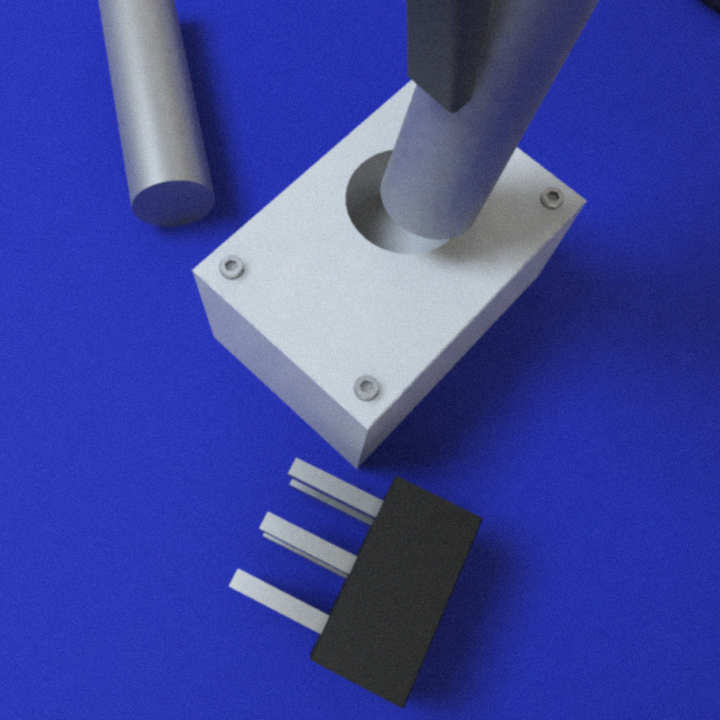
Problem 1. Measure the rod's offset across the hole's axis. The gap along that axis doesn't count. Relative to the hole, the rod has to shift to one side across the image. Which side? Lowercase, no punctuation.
left
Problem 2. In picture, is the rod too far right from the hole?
Yes
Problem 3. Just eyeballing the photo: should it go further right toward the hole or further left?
It should go further left.
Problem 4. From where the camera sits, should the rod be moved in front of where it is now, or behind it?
behind
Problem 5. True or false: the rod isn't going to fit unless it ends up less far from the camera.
False
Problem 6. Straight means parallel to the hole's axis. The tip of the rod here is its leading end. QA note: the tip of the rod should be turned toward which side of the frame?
Right
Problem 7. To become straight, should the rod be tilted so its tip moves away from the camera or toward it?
It should be tilted so its tip moves away from the camera.
